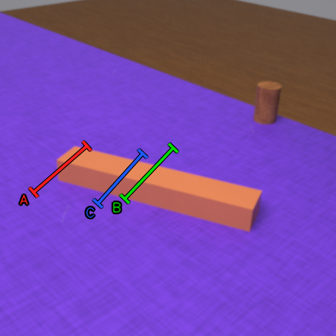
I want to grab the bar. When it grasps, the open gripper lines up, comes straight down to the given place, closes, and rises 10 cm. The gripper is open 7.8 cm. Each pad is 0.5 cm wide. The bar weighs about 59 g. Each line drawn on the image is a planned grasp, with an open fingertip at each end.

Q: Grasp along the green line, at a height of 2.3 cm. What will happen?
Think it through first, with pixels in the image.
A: Open fingertips: (124, 198) and (173, 147)
Way in: clear.
Between the pads: nothing. They close 0.5 cm short of it.
Answer: The fingers miss it, and close on air.
